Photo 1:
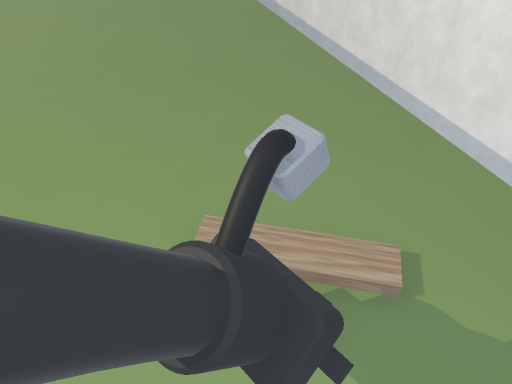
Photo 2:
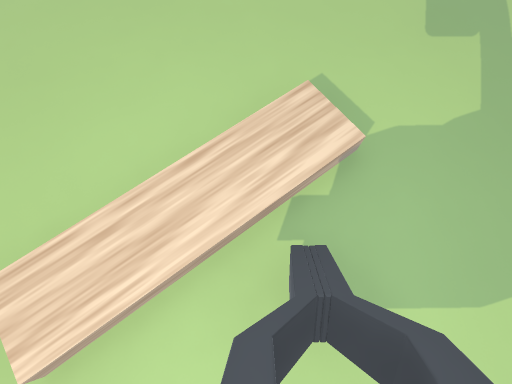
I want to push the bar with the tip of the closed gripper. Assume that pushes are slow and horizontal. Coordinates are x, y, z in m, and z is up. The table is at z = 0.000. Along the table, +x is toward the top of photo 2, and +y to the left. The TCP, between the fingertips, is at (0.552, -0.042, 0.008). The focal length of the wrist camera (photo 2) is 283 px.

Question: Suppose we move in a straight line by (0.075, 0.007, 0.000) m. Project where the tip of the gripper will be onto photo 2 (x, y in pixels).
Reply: (283, 111)

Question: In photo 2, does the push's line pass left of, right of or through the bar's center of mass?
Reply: Right of it

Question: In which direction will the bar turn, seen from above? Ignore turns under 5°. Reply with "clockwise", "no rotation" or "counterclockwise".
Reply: counterclockwise
